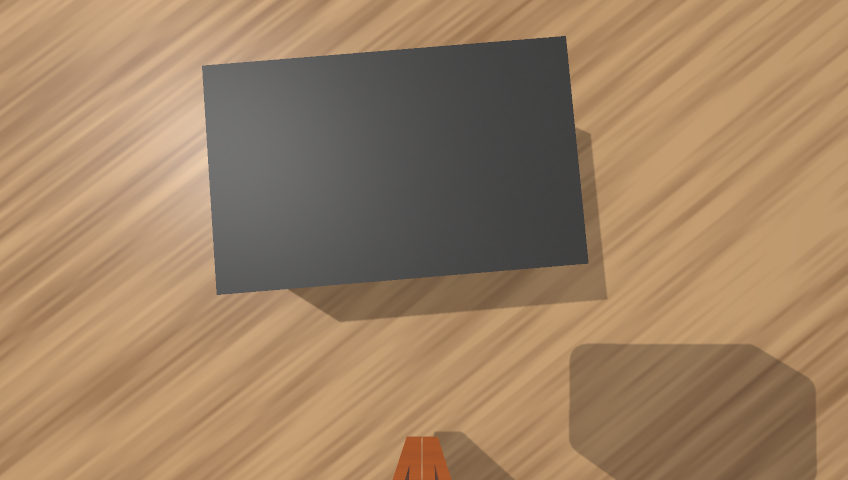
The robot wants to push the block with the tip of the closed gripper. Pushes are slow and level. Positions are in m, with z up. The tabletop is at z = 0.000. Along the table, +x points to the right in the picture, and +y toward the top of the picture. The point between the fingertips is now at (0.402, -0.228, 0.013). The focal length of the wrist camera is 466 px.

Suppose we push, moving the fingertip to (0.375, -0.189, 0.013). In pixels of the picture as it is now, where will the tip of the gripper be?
(292, 251)

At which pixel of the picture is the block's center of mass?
(398, 181)

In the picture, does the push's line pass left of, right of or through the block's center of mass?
Left of it

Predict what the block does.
It slides, and turns clockwise by about 15° (seen from above).

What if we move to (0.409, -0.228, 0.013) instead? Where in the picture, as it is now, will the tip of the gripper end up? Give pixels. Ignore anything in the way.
(457, 444)
